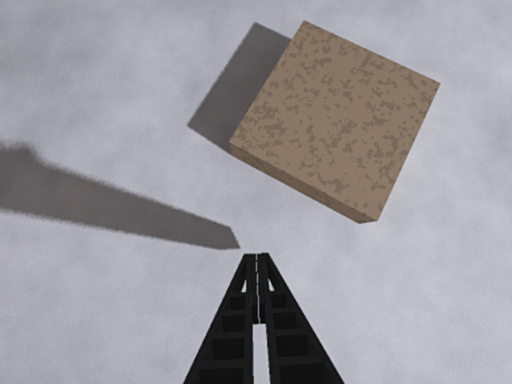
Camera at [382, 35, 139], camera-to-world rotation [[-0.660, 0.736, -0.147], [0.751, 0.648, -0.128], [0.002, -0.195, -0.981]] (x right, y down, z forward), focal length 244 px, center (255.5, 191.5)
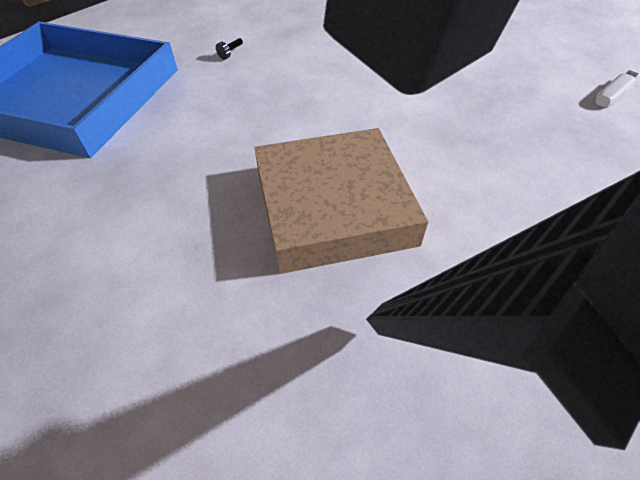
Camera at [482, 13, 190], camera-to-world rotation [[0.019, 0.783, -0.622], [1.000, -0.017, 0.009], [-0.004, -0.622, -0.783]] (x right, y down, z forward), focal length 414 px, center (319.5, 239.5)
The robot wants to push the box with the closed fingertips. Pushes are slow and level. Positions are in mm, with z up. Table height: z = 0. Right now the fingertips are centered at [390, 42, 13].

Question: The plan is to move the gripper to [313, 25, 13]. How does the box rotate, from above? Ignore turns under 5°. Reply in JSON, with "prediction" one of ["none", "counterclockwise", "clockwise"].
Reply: {"prediction": "none"}
